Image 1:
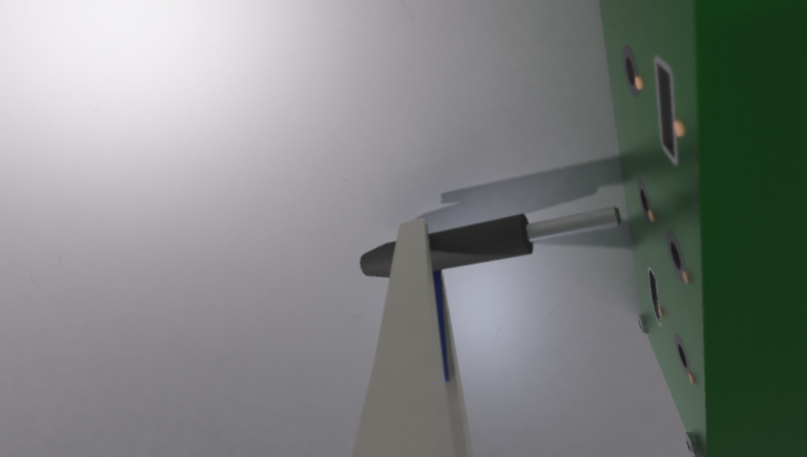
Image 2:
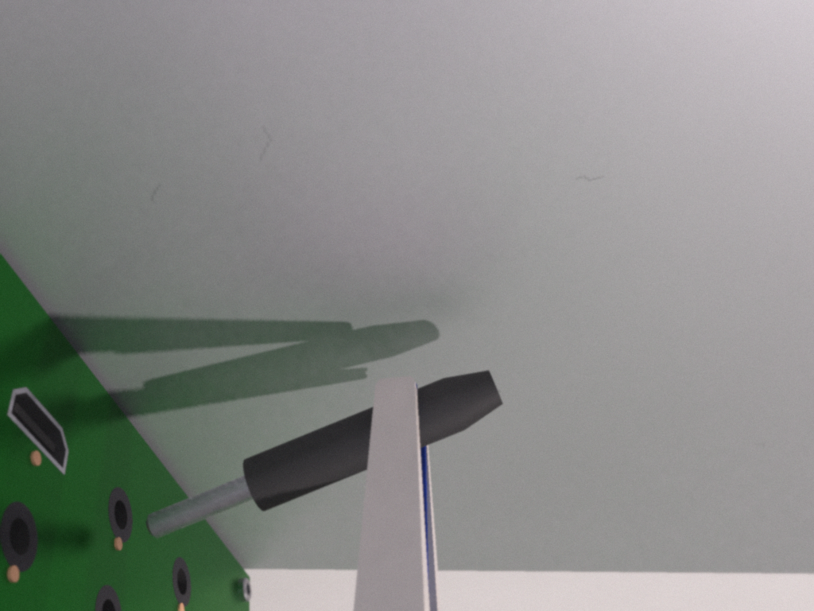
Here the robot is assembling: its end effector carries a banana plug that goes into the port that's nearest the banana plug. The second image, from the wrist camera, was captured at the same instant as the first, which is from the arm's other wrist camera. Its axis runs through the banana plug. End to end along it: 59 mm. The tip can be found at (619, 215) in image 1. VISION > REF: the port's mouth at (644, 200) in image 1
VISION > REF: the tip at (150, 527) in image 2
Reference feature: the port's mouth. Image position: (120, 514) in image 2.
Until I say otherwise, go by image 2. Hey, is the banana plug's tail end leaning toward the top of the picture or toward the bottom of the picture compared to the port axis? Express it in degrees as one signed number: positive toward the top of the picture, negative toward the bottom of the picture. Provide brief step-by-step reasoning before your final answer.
Tip at (150, 527)
50 mm back along its center line: (443, 408)
If it were straight, that would be at (461, 468)
The difference has a component of 62.6 px toward the top of the picture
At about 6.55 px/mm, that's 62.6 / 6.55 = 9.6 mm
Its tail end leans asin(9.6 / 50) = 11° that way, so its tip points toward the bottom of the picture
Final answer: 11
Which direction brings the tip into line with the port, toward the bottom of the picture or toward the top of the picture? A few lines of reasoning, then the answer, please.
Tip at (150, 527), port at (120, 514)
Gap along the axis ≈ 5.2 mm
Pushed straight in, it lands at (118, 533)
Its miss has a component of 18.1 px toward the bottom of the picture
Scale that way ≈ 6.39 px/mm
Offset = 18.1 / 6.39 = 2.8 mm
Final answer: up
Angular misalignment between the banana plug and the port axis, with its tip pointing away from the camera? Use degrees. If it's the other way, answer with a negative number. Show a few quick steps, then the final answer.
If it were straight, the banana plug would be seen about 68° from end-on
It's seen about 69° from end-on
Its tail end leans 69 - 68 = 1° further from the camera, so its tip points nearer to the camera
Final answer: -1
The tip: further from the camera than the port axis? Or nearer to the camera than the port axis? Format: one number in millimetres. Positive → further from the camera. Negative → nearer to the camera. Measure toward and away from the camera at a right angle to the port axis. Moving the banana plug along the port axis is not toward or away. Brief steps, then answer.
Image 2: tip at (150, 527), port at (120, 514)
Image 1: tip at (619, 215), port at (644, 200)
Let g be the gap along the axis, d the offset away from image 2's camera, and s the offset downward in image 2
s ≈ 2.8 mm
In image 2 it looks 4.2 mm out along the axis: 0.92 g + 0.4 d = 4.2
In image 1 it looks 1.8 mm across the axis (down is positive): -1.0 d + 0.1 s = 1.8
Solving: g = 5.2 mm, d = -1.5 mm
Final answer: -1.5
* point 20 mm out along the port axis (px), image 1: (539, 224)
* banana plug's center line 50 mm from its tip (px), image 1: (396, 259)
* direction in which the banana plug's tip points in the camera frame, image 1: [0.86, -0.20, -0.47]
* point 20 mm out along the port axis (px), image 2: (240, 491)
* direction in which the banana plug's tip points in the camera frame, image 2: [-0.92, 0.38, 0.04]
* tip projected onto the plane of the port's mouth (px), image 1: (649, 209)
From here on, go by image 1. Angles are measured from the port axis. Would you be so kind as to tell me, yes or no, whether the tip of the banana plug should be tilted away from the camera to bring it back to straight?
Yes
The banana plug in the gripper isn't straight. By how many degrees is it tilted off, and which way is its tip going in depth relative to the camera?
11°, tip toward the camera
